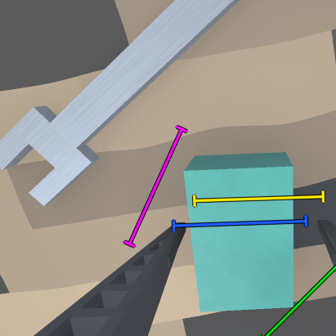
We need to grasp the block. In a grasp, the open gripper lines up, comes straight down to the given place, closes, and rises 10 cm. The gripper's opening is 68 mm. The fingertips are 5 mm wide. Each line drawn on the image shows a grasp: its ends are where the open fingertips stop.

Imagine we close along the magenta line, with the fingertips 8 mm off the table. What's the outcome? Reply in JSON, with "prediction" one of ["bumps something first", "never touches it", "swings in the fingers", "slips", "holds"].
{"prediction": "never touches it"}
